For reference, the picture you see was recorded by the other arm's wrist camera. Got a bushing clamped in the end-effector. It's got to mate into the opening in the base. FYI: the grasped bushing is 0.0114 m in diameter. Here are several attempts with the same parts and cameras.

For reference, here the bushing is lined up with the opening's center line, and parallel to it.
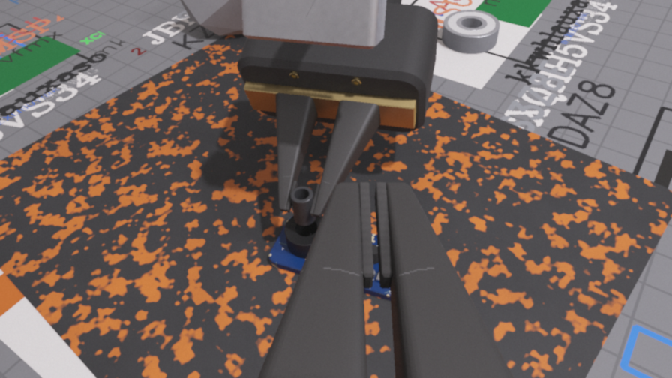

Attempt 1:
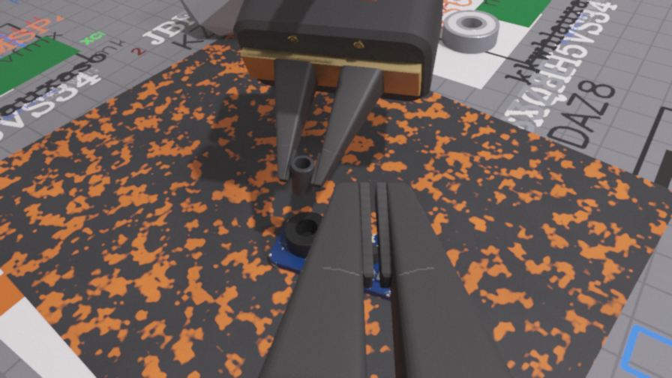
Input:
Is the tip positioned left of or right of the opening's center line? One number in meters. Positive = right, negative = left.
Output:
0.001

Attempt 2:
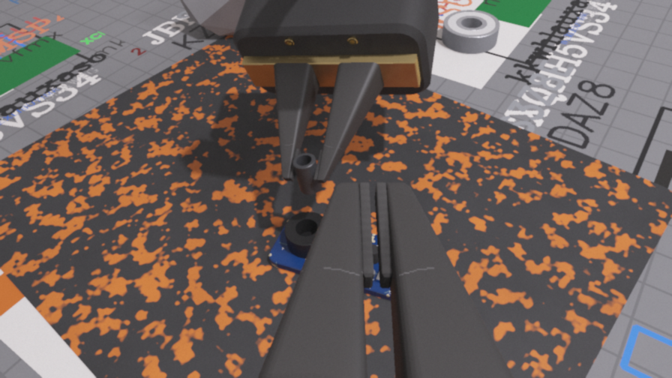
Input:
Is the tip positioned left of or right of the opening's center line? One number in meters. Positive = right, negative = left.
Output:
0.005
